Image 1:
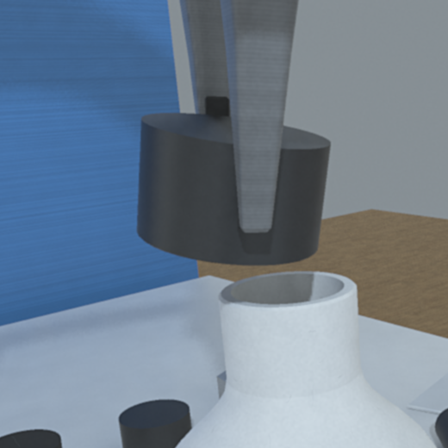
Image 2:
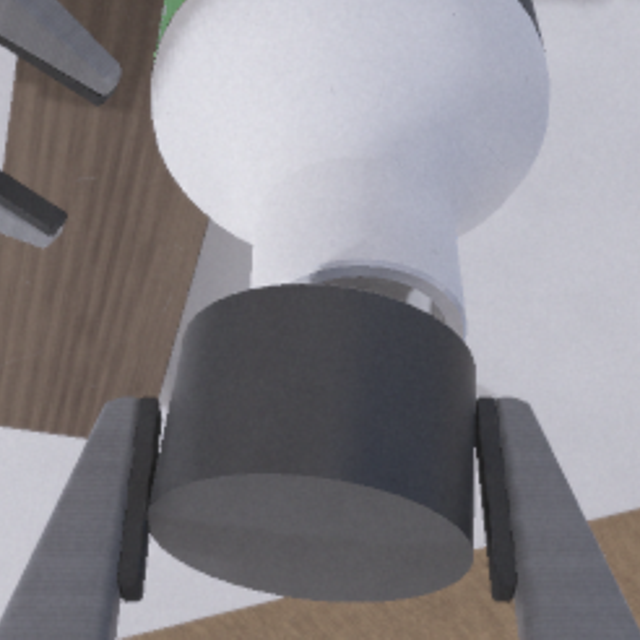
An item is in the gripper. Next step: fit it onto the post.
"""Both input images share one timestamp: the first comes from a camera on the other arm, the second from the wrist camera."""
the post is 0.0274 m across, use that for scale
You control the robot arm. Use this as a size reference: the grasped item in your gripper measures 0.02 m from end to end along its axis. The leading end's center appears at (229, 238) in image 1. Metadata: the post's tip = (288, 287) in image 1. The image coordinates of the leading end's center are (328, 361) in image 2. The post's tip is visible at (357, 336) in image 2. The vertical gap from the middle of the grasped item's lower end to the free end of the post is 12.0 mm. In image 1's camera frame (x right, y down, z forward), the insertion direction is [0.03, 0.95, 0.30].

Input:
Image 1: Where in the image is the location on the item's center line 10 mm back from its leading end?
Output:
(234, 185)

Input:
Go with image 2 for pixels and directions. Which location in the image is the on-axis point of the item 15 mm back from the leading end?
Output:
(313, 495)

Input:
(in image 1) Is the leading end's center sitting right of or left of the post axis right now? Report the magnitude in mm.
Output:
Left, 10 mm

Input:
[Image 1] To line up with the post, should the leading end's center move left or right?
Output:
Right

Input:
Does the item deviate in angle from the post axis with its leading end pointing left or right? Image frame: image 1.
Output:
Left

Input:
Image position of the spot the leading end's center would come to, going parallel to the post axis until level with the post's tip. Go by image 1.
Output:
(235, 300)

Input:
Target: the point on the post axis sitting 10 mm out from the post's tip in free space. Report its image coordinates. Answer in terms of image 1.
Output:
(284, 238)

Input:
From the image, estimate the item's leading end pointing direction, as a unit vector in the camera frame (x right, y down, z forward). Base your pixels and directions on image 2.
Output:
[0.10, -0.72, 0.69]

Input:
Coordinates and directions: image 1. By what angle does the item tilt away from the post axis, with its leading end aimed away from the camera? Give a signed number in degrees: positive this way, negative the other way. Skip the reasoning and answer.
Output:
+4

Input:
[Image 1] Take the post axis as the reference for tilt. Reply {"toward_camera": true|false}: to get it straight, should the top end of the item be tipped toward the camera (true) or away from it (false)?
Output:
{"toward_camera": false}

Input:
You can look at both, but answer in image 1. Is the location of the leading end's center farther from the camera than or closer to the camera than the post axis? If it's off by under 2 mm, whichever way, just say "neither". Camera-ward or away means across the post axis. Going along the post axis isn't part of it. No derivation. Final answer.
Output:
Closer

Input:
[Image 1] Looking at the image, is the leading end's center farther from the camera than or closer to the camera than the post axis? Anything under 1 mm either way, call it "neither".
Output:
Closer

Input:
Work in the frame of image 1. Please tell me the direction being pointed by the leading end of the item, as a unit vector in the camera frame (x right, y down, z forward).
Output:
[-0.15, 0.93, 0.33]

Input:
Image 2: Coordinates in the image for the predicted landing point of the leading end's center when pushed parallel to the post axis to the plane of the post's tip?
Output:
(327, 277)

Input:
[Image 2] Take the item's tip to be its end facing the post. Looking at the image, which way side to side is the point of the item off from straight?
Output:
Right

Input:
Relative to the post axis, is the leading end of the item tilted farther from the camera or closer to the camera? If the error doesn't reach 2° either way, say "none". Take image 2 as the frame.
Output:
Closer

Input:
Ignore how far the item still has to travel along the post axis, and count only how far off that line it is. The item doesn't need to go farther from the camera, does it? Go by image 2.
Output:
Yes, it does.

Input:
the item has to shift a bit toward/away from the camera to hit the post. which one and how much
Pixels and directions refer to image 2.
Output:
away, 11 mm
